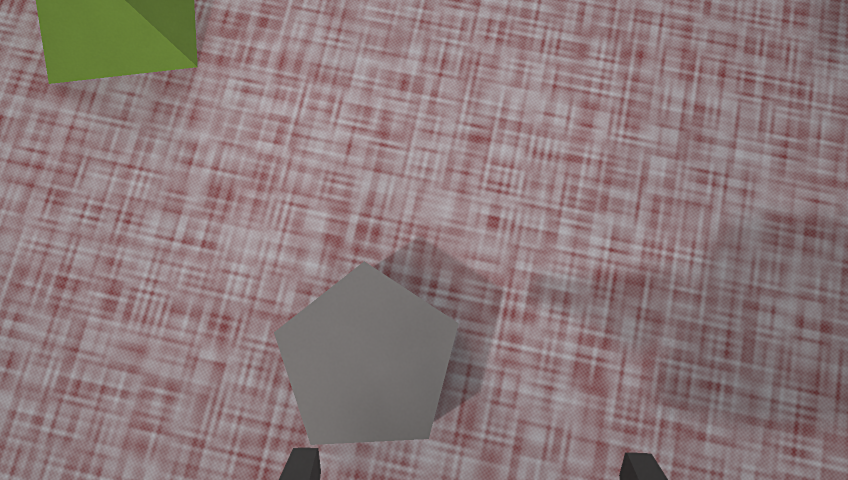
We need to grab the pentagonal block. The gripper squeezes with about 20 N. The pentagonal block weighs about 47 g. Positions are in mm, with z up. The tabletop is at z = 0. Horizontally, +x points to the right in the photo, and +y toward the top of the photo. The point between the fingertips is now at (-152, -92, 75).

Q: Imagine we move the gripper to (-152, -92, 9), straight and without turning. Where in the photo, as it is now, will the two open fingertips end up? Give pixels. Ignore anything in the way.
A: (359, 408) and (549, 411)

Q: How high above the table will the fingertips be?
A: 9 mm

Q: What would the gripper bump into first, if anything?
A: The pentagonal block

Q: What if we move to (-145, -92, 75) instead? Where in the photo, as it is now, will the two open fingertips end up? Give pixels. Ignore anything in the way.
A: (353, 459) and (656, 464)

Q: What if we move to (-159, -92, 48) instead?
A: (314, 432) and (557, 436)

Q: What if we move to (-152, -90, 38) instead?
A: (346, 414) and (572, 417)

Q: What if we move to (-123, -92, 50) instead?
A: (451, 433) and (697, 437)
